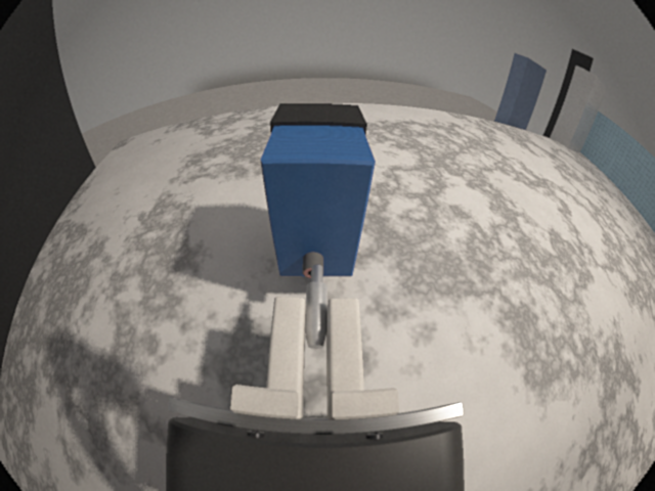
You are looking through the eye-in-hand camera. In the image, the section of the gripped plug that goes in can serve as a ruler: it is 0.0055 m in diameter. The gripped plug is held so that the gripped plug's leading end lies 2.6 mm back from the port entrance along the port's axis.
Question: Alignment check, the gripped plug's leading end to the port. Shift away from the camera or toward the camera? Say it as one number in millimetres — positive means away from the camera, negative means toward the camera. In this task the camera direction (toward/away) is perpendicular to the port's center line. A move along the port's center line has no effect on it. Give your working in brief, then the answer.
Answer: Tip at [317, 266], port at [312, 273]
Gap along the axis ≈ 2.6 mm
Pushed straight in, it lands at [317, 262]
Its miss has a component of 11.1 px toward the camera
Scale that way ≈ 1.16 px/mm
Offset = 11.1 / 1.16 = 9.6 mm
Answer: 9.6

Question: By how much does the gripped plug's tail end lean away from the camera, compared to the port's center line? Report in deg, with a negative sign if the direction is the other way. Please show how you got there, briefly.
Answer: Tip at [317, 266]
30 mm back along its center line: [316, 326]
If it were straight, that would be at [317, 324]
The difference has a component of 1.5 px away from the camera
At about 0.9 px/mm, that's 1.5 / 0.9 = 1.7 mm
Its tail end leans asin(1.7 / 30) = 3° that way, so its tip points toward the camera
Answer: 3

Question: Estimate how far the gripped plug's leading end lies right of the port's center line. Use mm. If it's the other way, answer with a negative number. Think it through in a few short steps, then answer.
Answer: Tip at [317, 266], port at [312, 273]
Gap along the axis ≈ 2.6 mm
Pushed straight in, it lands at [317, 262]
Its miss has a component of 4.3 px right
Scale that way ≈ 1.99 px/mm
Offset = 4.3 / 1.99 = 2.2 mm
Answer: 2.2

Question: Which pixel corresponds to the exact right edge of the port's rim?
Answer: [318, 273]

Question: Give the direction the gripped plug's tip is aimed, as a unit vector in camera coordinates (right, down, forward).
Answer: [0.00, -0.79, 0.62]

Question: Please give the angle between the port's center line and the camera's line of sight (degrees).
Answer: 55

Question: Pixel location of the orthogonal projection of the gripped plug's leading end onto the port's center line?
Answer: [312, 277]
